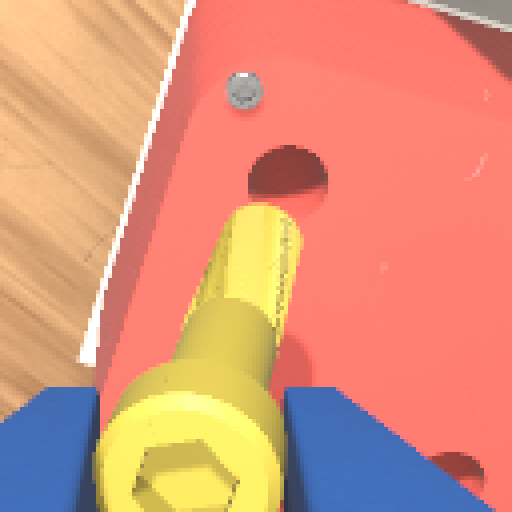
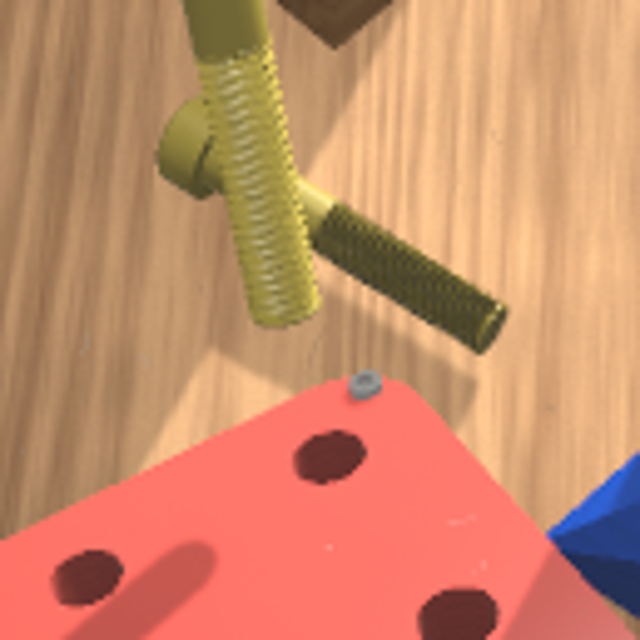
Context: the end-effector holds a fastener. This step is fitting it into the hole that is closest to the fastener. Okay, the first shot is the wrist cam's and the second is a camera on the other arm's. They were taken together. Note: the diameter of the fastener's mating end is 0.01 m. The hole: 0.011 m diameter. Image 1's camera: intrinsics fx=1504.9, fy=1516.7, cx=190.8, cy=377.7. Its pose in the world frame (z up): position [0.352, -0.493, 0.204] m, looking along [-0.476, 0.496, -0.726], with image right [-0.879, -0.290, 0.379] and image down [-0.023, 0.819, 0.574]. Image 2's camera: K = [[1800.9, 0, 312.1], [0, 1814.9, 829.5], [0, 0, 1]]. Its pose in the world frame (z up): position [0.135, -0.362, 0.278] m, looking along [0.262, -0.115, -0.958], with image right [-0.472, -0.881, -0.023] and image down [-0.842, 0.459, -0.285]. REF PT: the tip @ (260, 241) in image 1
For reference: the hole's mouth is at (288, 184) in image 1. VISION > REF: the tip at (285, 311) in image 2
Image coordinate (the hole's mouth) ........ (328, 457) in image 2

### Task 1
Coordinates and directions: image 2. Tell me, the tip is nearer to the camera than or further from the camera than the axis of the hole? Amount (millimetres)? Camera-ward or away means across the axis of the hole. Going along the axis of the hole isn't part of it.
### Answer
further, 5 mm
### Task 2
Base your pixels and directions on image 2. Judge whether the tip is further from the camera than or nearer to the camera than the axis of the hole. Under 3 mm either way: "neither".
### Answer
further
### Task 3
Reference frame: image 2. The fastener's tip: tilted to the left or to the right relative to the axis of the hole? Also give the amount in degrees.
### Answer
left, 3°
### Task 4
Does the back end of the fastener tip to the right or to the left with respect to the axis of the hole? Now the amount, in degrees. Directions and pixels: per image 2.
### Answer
right, 3°
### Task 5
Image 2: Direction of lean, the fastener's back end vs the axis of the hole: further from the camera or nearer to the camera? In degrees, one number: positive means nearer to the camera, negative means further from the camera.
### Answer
-11
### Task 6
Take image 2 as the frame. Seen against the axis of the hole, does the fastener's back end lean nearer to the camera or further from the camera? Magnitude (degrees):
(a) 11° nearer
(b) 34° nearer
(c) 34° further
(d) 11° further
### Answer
d
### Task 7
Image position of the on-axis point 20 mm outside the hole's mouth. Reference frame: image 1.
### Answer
(296, 251)
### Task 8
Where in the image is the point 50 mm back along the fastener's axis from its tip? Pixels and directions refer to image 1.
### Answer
(210, 403)
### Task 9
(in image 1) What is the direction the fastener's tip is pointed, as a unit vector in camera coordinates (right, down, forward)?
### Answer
[0.13, -0.37, 0.92]
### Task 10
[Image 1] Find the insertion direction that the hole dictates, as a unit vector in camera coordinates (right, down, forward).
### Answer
[0.00, -0.52, 0.86]
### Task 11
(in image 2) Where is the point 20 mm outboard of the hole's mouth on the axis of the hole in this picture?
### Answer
(298, 343)
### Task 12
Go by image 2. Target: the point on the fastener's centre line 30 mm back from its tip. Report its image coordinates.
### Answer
(239, 85)
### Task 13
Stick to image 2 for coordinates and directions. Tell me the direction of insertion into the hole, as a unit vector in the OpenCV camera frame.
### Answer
[0.21, 0.59, 0.78]
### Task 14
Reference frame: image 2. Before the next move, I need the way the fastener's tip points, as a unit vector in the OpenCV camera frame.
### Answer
[0.18, 0.75, 0.64]
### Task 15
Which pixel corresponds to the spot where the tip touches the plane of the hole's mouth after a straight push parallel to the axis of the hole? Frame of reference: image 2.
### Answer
(318, 436)
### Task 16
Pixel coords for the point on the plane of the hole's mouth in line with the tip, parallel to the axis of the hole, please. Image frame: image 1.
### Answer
(254, 168)
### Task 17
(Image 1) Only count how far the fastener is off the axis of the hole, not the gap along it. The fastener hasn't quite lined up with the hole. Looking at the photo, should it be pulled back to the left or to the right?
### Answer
It should be pulled back to the right.
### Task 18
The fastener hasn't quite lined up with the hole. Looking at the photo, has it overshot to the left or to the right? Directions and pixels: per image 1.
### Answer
It has overshot to the left.
